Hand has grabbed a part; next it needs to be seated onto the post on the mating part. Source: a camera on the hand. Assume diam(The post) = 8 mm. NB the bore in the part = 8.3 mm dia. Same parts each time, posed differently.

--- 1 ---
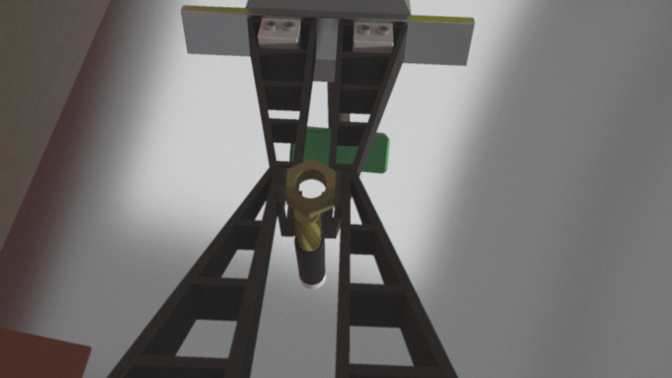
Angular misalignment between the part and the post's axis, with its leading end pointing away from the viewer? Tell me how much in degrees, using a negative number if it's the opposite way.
0

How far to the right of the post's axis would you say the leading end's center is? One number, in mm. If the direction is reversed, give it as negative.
1.6
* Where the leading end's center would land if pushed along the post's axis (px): (312, 210)
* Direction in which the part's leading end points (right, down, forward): [-0.01, 0.40, 0.92]
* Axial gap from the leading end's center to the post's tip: 12.3 mm

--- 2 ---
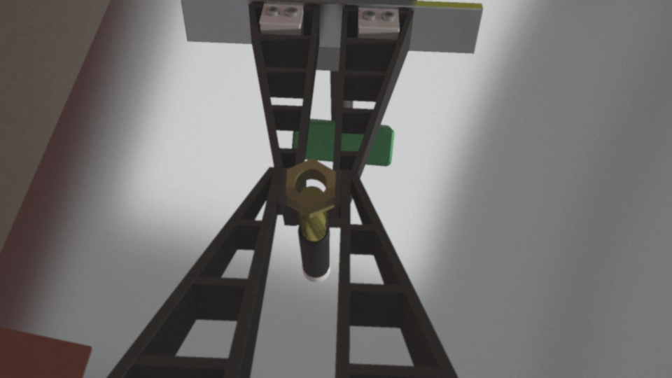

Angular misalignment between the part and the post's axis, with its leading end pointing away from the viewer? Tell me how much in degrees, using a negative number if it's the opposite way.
0
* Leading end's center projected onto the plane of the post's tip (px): (311, 198)
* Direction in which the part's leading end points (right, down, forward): [-0.01, 0.40, 0.92]
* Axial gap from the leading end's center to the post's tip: 3.5 mm

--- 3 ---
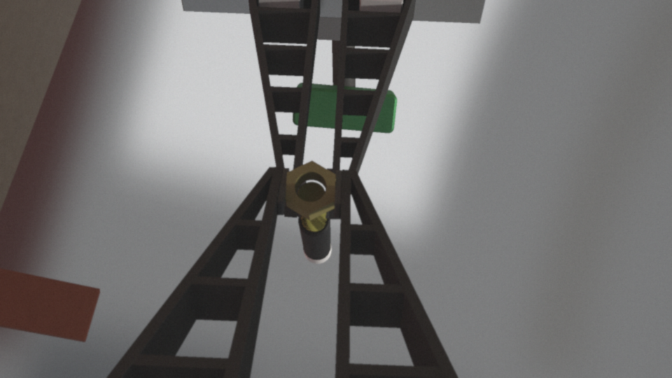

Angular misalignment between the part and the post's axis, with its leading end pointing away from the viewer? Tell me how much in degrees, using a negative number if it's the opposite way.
0

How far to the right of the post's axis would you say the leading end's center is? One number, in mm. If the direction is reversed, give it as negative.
0.0
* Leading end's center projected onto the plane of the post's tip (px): (311, 194)
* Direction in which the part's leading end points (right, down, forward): [0.00, 0.31, 0.95]
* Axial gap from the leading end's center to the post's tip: 0.2 mm

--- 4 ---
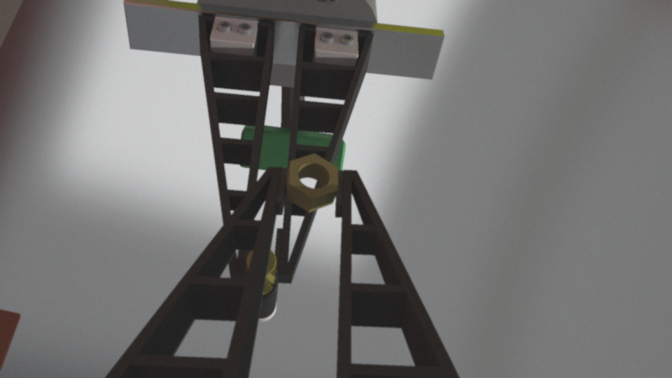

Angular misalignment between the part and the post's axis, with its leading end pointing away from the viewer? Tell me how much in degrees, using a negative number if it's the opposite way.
-16

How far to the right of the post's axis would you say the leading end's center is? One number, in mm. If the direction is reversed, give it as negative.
10.3
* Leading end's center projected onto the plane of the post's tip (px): (308, 192)
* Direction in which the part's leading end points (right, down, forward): [-0.22, 0.57, 0.79]

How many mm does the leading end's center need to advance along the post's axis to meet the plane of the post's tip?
Can't tell exactly when looking along the axis: about 0 to 8 mm. A side view would help.

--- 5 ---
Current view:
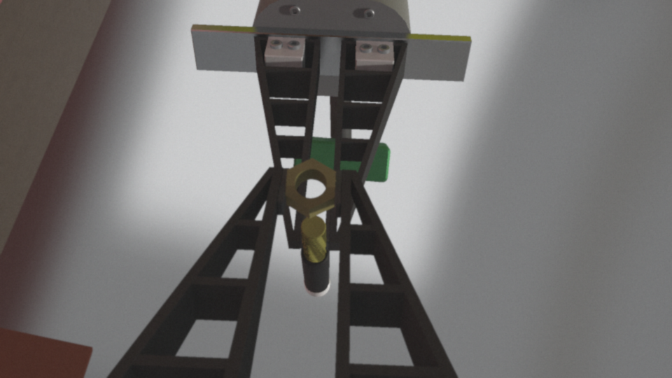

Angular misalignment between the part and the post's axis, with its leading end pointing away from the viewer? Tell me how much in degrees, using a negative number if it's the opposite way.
0

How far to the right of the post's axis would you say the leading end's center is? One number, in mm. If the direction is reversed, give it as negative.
0.0
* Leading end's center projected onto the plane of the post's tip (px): (313, 226)
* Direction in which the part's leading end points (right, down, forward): [-0.01, 0.40, 0.92]
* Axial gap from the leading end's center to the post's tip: 25.9 mm

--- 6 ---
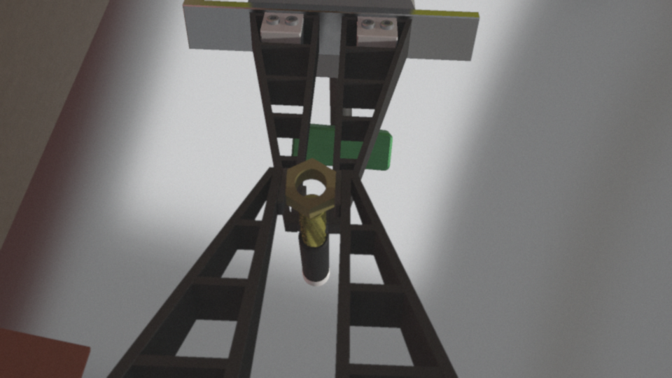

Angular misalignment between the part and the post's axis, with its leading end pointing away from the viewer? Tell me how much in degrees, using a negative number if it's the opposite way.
0

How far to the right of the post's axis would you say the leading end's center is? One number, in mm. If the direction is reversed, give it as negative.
0.0
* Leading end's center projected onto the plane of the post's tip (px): (312, 205)
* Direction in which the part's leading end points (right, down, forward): [-0.02, 0.40, 0.91]
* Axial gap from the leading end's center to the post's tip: 8.8 mm

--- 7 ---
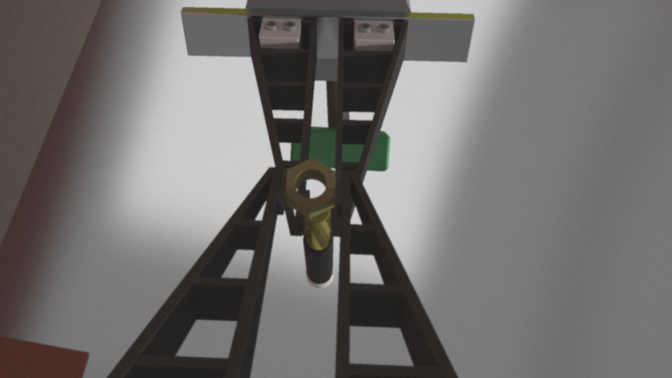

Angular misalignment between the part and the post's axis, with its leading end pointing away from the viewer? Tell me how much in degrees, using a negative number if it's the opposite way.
0

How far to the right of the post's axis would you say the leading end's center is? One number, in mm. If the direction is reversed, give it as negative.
-1.3
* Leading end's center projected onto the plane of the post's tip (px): (312, 210)
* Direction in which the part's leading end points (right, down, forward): [-0.01, 0.40, 0.92]
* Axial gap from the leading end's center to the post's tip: 12.2 mm

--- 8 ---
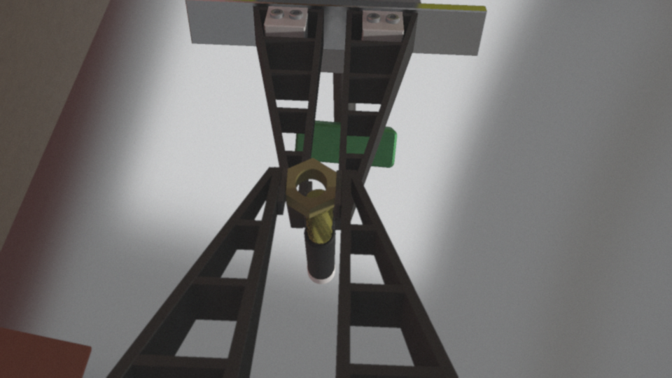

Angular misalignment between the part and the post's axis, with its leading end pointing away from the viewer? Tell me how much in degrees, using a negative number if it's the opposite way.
0

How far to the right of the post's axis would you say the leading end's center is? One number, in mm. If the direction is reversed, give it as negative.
-2.0
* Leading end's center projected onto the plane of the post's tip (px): (311, 199)
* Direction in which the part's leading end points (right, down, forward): [-0.06, 0.41, 0.91]
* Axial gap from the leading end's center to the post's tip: 4.6 mm
